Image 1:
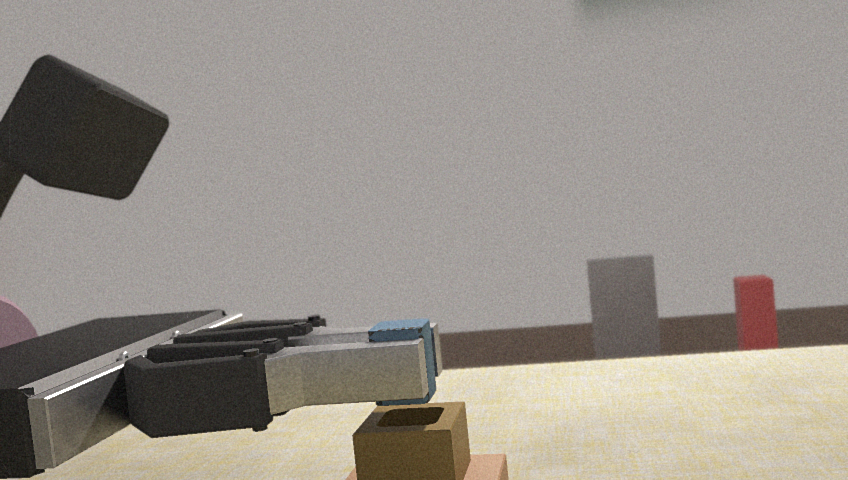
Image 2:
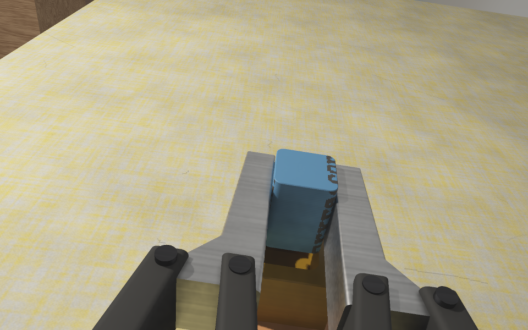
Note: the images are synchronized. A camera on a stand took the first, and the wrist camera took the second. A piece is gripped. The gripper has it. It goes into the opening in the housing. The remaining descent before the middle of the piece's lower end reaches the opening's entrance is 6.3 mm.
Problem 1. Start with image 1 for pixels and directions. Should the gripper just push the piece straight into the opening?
Yes. It's lined up and straight, so push it straight in.
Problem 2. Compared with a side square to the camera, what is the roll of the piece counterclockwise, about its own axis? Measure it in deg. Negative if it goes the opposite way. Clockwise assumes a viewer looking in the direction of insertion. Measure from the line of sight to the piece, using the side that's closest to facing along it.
-14
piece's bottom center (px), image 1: (406, 397)
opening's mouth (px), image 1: (411, 416)
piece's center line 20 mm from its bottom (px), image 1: (400, 335)
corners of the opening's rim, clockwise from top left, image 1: (388, 409), (446, 406), (435, 424), (373, 427)
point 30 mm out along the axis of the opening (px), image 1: (401, 324)
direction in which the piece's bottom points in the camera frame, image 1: [0.10, 0.99, 0.07]
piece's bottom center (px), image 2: (291, 230)
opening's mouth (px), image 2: (288, 243)
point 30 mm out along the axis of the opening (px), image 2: (305, 166)
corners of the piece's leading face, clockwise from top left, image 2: (266, 208), (318, 216), (320, 255), (261, 246)
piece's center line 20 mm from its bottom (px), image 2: (303, 178)
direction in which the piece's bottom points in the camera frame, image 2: [-0.13, 0.81, 0.57]
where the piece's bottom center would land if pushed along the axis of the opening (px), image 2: (288, 244)
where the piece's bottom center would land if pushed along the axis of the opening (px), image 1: (408, 416)
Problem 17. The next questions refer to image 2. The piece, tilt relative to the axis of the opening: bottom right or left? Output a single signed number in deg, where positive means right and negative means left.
0
